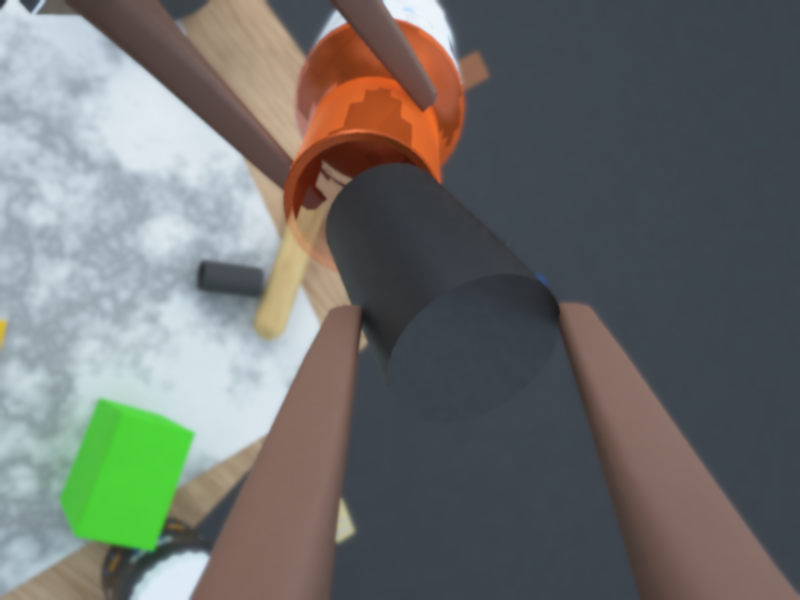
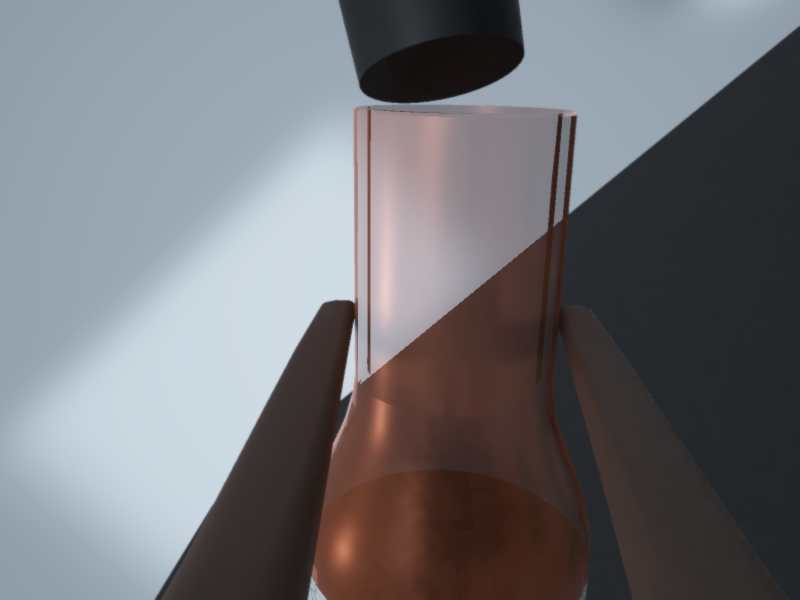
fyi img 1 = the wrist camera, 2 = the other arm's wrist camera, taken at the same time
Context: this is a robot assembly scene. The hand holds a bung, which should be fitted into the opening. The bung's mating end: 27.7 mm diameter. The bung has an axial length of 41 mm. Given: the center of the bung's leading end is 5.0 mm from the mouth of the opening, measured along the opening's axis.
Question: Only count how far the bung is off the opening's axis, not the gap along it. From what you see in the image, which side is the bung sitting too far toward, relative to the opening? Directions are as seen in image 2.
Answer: The left

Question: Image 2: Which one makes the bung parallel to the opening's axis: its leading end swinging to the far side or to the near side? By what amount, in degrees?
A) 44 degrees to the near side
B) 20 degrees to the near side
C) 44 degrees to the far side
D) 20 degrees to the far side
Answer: D

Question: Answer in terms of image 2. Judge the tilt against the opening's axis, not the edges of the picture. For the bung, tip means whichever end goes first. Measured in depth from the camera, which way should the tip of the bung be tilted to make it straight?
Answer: Away from the camera

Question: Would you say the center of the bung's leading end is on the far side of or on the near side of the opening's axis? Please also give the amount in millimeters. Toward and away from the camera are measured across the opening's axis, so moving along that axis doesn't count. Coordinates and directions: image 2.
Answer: 3.6 mm to the far side

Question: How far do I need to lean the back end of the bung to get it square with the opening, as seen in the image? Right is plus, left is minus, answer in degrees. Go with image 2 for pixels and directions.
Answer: 12°

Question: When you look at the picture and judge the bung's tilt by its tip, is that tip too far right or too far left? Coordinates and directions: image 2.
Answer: The tip is too far right.
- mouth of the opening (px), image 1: (362, 208)
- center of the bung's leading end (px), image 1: (386, 221)
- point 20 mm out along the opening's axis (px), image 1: (354, 254)
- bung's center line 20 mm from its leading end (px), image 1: (425, 278)
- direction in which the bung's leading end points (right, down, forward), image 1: [-0.35, -0.58, 0.73]
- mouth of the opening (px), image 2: (464, 108)
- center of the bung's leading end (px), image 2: (441, 72)
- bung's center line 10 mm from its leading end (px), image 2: (430, 7)
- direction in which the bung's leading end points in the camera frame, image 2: [0.17, 0.98, -0.05]
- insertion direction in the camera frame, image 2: [-0.01, 0.95, 0.30]
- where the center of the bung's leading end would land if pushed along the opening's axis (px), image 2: (440, 107)
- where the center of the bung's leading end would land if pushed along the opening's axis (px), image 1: (387, 210)

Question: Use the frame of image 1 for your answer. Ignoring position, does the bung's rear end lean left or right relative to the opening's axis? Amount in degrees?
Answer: 23 degrees right
